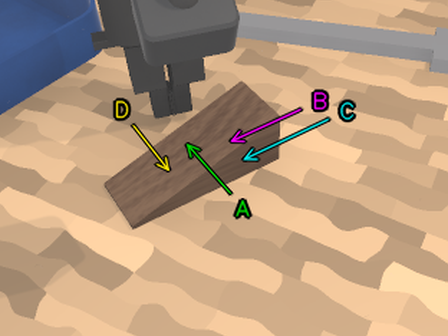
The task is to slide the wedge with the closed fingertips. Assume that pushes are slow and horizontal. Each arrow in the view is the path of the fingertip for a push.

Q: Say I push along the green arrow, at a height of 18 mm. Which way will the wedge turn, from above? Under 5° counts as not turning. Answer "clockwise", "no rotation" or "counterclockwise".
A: clockwise
